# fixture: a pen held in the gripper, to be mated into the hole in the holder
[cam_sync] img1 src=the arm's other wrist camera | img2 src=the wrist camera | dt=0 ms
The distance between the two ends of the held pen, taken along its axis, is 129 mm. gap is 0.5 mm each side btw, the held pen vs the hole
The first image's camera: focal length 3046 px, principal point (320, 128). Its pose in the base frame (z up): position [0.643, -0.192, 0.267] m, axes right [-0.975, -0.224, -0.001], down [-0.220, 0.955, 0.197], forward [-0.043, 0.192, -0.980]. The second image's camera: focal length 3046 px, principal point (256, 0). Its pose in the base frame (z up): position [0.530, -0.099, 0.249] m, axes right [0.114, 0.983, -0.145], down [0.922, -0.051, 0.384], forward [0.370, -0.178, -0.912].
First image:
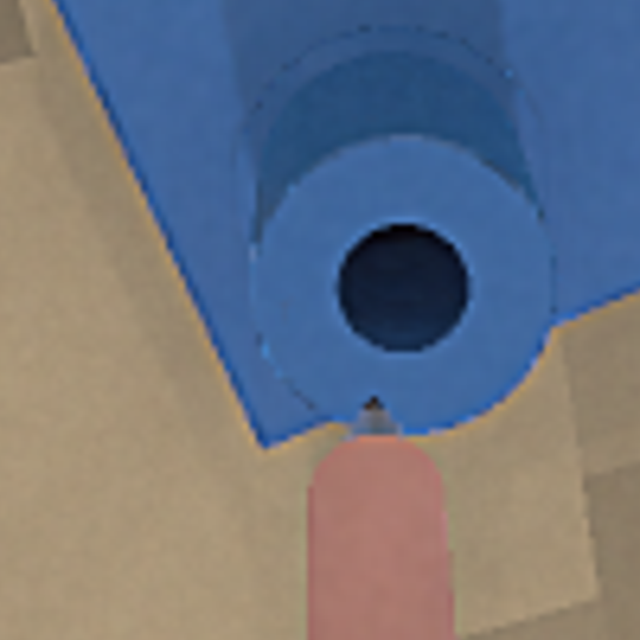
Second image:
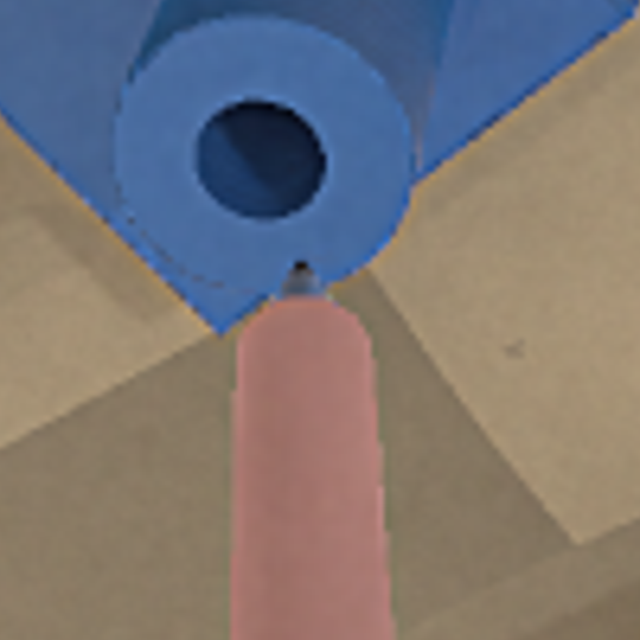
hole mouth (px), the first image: (403, 288)
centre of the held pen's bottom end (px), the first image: (373, 403)
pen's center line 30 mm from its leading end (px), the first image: (380, 616)
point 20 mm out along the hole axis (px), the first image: (411, 362)
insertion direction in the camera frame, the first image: [0.00, -0.20, 0.98]
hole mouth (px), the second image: (259, 160)
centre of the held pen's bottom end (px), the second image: (301, 266)
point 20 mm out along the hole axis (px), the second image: (217, 287)
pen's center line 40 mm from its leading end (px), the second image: (309, 563)
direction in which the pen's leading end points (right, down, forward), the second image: [0.00, -0.34, 0.94]
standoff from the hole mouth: 15 mm
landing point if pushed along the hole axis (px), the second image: (327, 174)
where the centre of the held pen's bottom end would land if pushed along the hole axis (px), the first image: (370, 347)

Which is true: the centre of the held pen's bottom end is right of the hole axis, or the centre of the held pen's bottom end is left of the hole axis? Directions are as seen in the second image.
right

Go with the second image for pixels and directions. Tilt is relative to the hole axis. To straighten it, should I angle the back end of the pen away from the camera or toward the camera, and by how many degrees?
Away from the camera, 5 degrees

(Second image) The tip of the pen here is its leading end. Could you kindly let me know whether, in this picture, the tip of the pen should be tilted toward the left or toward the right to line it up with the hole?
The tip should be tilted toward the right.

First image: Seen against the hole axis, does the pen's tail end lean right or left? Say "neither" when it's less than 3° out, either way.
neither
